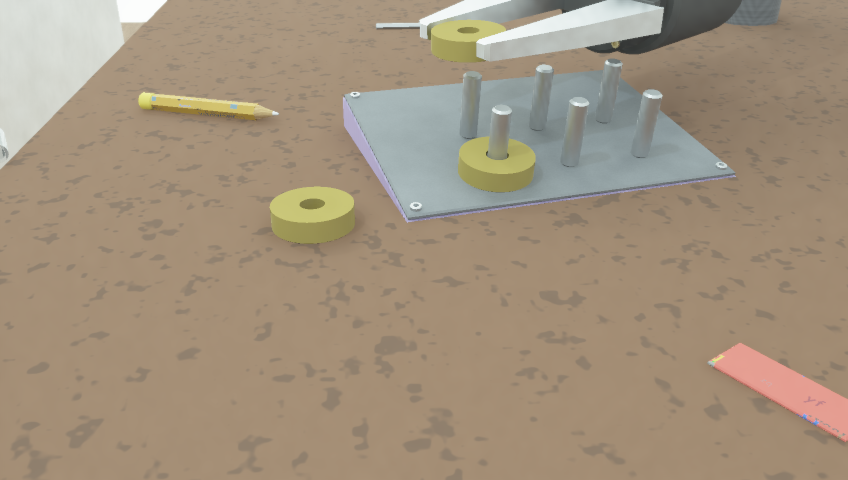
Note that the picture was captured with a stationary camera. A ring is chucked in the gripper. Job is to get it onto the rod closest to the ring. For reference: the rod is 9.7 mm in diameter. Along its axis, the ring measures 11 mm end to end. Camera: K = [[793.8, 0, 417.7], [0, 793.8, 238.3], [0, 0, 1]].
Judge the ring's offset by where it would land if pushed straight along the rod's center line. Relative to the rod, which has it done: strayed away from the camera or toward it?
away

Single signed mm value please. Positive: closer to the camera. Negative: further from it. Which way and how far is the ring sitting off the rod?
-3.1

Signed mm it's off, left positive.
3.4 mm

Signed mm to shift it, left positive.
-3.4 mm

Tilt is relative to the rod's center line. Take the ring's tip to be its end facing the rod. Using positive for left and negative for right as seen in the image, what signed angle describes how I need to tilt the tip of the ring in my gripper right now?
4°

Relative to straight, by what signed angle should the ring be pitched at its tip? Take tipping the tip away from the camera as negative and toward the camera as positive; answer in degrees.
-4°
